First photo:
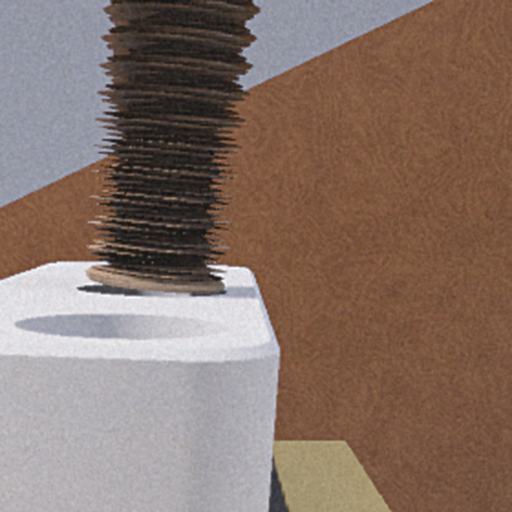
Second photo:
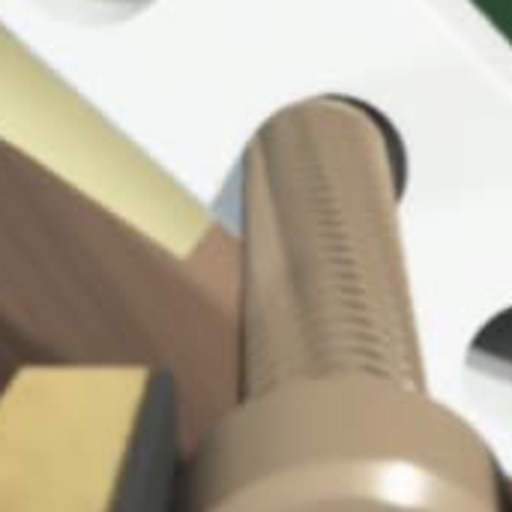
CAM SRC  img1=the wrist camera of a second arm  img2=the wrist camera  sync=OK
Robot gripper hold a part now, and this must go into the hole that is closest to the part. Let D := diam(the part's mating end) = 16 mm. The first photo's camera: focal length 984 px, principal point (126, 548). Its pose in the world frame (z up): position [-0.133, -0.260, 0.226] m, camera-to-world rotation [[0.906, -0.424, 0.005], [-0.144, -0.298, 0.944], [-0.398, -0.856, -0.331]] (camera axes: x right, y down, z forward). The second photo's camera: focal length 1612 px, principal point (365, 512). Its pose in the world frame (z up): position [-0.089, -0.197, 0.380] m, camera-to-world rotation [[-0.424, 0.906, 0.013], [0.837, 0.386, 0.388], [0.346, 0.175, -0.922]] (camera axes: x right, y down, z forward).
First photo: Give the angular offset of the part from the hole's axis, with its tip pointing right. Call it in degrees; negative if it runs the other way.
-4
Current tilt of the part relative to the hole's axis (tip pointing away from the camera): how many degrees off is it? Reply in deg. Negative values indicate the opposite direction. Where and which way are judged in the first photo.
1
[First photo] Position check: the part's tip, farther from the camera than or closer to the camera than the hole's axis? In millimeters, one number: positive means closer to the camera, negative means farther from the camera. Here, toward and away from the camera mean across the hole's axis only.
1.7
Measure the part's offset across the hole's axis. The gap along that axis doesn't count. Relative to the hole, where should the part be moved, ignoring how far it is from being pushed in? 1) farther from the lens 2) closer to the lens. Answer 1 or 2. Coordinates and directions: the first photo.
1
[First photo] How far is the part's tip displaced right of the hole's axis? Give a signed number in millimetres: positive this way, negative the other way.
0.3
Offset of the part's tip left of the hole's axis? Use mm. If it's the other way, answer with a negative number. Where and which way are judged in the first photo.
-0.3
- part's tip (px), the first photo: (154, 285)
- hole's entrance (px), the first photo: (151, 289)
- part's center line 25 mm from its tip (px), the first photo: (179, 32)
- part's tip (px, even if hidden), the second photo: (316, 166)
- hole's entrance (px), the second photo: (330, 171)
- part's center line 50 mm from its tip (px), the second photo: (333, 405)
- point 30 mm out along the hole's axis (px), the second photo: (359, 284)
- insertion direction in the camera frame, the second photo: [-0.11, -0.52, 0.85]
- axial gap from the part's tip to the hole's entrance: 0.7 mm
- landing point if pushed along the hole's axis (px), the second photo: (316, 163)
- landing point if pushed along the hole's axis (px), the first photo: (154, 291)
